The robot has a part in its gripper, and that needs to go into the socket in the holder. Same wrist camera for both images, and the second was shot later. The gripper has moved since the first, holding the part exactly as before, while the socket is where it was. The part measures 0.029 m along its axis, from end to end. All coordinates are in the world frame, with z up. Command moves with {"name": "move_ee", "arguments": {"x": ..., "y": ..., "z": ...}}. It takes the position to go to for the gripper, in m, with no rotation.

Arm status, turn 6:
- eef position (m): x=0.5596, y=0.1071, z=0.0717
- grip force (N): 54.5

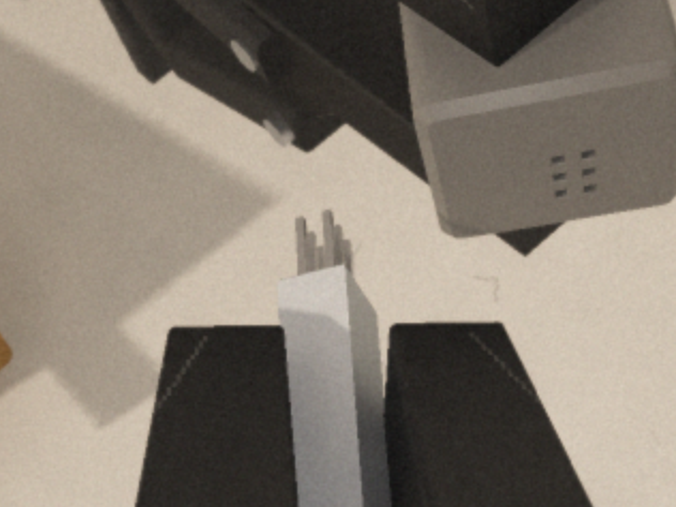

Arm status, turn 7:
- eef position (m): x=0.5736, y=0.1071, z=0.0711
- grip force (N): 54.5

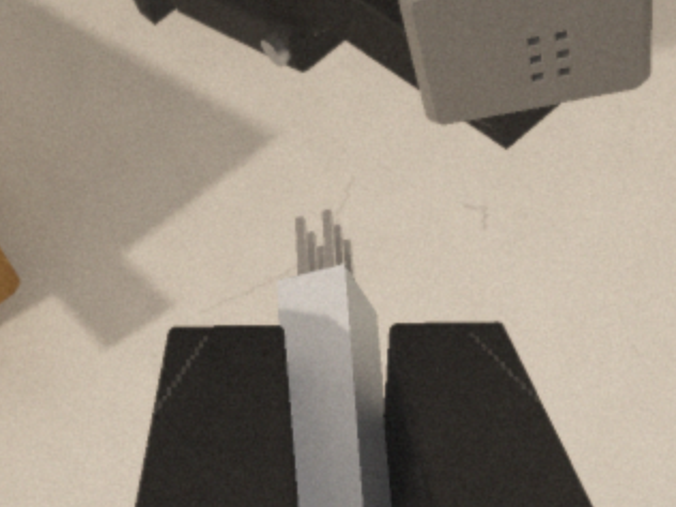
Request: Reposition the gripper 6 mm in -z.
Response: {"name": "move_ee", "arguments": {"x": 0.5736, "y": 0.1071, "z": 0.0651}}
